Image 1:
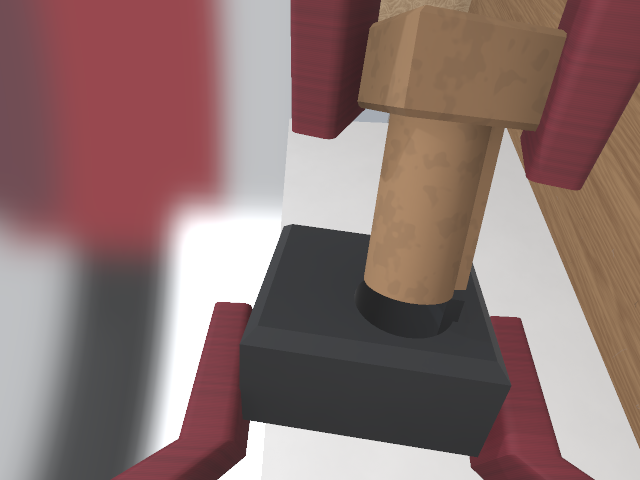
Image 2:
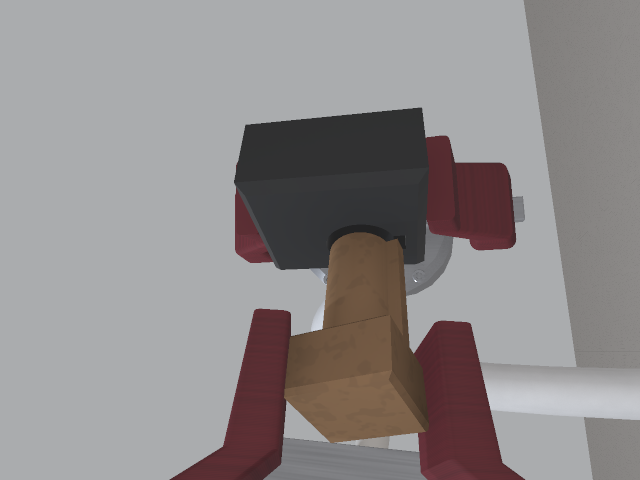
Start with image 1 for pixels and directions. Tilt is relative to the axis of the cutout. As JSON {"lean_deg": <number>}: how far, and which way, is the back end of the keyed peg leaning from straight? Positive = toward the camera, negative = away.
{"lean_deg": -13}

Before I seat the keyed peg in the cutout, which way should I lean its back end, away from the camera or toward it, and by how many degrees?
Toward the camera, by 13 degrees.

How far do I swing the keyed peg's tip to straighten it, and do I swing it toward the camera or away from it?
13°, away from the camera

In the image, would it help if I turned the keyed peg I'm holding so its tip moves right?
No

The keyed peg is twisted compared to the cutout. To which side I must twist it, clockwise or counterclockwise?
Clockwise

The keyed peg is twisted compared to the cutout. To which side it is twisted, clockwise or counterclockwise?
Counterclockwise

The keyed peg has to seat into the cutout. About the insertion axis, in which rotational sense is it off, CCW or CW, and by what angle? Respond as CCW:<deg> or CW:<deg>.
CCW:18

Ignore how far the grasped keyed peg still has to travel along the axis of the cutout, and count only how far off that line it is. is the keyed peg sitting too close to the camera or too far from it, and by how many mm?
too far from the camera, 1 mm
